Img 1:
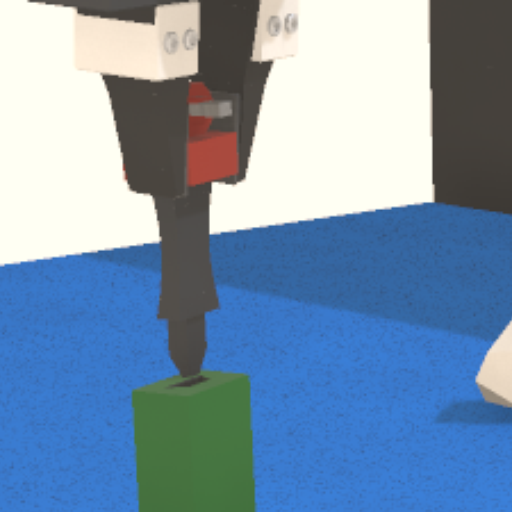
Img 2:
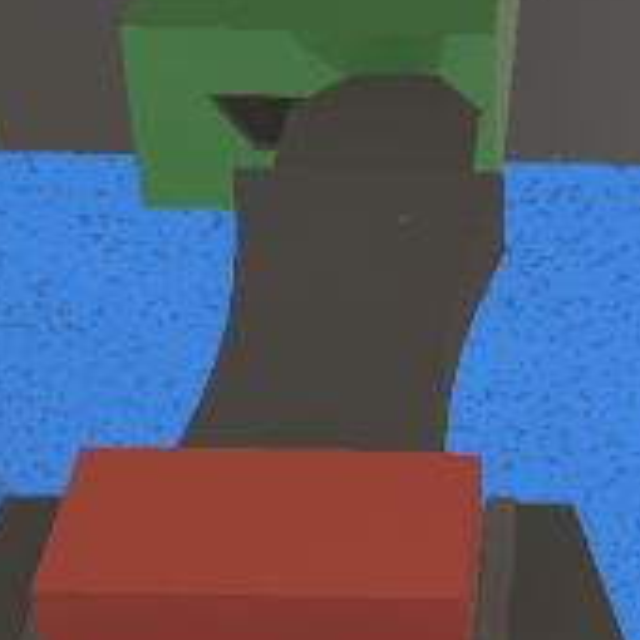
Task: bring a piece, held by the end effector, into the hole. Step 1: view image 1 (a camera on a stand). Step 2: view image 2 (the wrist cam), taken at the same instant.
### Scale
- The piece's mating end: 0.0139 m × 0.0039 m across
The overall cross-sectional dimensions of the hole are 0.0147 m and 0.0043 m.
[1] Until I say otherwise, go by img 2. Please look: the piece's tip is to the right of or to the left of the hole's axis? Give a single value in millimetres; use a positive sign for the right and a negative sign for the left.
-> 5.5
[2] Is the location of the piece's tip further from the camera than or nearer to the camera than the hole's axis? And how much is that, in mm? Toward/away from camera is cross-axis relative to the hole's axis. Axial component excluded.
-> nearer, 5.3 mm
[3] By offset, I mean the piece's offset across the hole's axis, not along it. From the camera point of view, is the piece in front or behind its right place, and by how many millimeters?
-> In front, 5.3 mm
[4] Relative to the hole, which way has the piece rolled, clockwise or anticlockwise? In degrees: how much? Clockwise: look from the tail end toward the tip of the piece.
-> anticlockwise, 1°
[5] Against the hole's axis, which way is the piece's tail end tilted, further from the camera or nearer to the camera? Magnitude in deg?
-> 0°
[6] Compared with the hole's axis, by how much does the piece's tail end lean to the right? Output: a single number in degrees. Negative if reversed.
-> 0
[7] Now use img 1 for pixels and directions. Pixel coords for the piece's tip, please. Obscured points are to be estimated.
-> [192, 375]
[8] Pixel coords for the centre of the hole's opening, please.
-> [191, 382]
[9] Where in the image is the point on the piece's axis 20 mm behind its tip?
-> [188, 296]
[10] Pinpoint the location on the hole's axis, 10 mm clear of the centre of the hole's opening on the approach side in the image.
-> [189, 342]
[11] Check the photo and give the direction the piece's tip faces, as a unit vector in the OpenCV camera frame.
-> [0.01, 0.95, 0.32]
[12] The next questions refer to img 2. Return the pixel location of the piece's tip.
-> [396, 83]
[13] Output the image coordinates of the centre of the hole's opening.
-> [313, 123]
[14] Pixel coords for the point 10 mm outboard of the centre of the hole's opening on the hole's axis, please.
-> [294, 202]
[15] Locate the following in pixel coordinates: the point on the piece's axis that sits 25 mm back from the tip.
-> [352, 295]
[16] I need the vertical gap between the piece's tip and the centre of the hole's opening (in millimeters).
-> 0.2 mm
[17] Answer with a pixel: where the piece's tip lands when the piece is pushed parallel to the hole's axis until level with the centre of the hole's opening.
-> [396, 82]
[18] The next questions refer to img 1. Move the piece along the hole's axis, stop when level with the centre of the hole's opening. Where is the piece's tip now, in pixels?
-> [192, 375]
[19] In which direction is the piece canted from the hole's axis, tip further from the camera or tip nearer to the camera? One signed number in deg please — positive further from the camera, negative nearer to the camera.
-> 1
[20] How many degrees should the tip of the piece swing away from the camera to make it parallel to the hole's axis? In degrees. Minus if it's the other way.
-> -1
